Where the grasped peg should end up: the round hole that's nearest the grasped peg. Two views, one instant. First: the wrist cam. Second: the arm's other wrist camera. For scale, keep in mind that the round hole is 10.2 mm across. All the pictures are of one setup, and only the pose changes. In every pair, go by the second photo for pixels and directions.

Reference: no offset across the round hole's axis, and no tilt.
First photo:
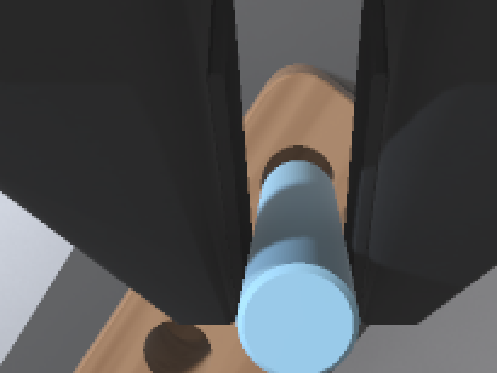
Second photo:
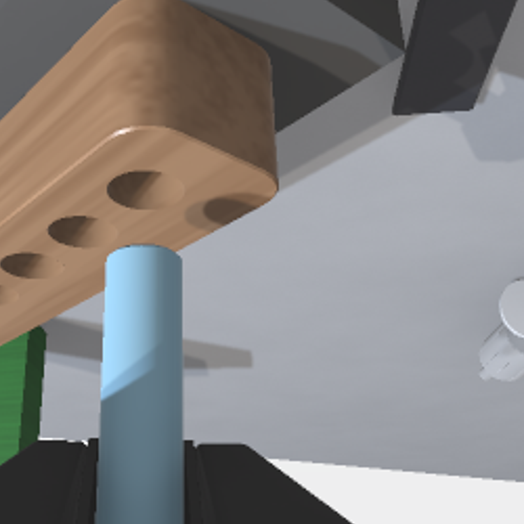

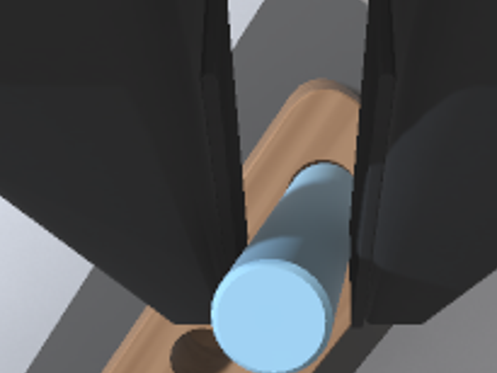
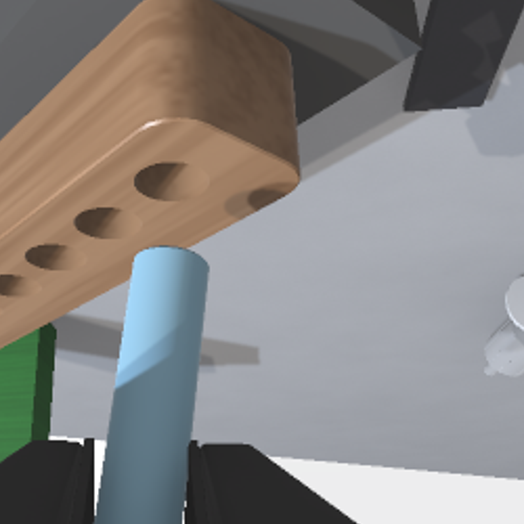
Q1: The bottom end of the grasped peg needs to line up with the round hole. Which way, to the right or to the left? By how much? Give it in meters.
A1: 0.0000 m
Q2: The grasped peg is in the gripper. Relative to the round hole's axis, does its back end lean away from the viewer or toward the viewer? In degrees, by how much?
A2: 1° toward
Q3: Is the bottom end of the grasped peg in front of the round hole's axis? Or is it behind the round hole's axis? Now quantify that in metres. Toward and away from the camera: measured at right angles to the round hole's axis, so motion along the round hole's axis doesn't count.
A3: 0.0019 m in front
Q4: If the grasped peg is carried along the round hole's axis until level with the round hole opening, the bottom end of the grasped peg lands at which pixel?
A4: (172, 175)
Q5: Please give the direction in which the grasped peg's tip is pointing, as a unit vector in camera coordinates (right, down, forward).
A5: [0.13, -0.90, 0.42]

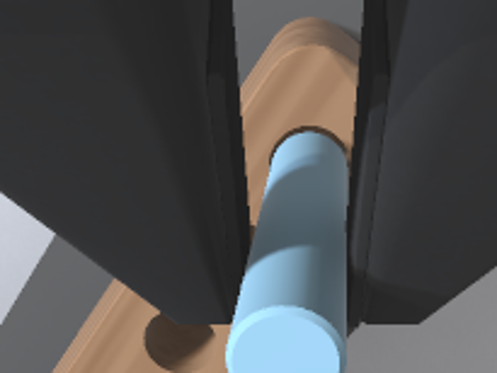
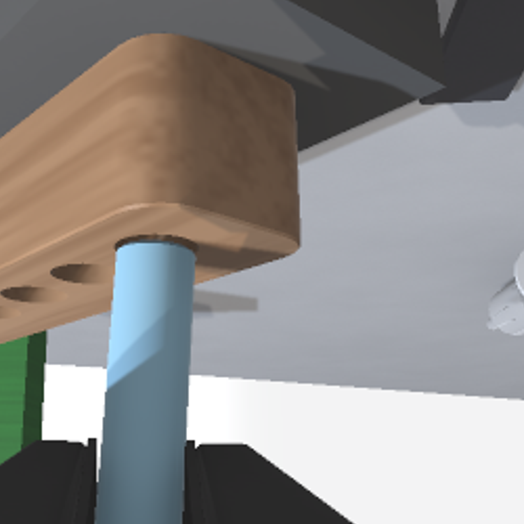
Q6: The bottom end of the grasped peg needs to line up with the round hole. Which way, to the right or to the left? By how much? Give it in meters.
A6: 0.0000 m
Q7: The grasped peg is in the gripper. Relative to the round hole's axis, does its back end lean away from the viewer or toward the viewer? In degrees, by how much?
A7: 0°
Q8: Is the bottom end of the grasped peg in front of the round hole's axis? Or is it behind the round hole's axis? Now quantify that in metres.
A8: 0.0002 m behind
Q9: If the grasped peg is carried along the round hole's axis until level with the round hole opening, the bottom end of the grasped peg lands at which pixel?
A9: (156, 248)
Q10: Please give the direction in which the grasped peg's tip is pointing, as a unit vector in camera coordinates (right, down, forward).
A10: [0.07, -0.96, 0.28]

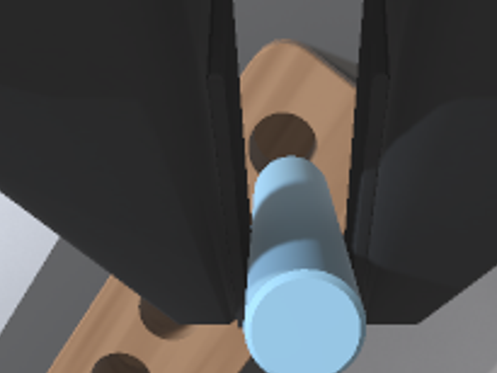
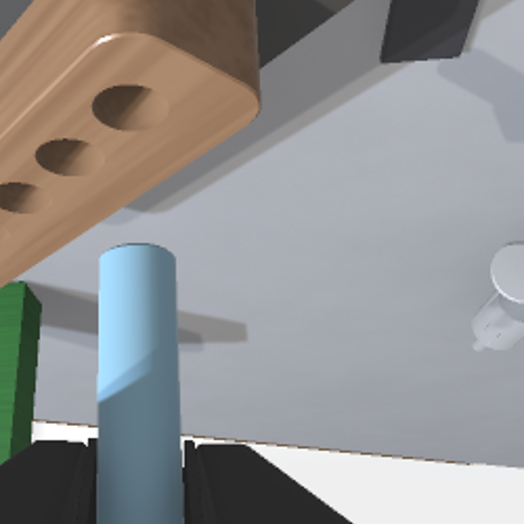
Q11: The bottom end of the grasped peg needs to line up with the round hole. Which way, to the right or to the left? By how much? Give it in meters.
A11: 0.0014 m left
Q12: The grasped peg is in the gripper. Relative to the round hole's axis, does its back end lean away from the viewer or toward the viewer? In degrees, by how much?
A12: 1° away
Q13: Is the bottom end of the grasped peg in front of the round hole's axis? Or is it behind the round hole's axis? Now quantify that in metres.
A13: 0.0026 m behind
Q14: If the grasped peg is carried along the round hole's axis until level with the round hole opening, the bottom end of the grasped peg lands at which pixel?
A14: (140, 120)
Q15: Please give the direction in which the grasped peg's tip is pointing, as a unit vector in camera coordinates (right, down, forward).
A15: [-0.01, -0.92, 0.39]
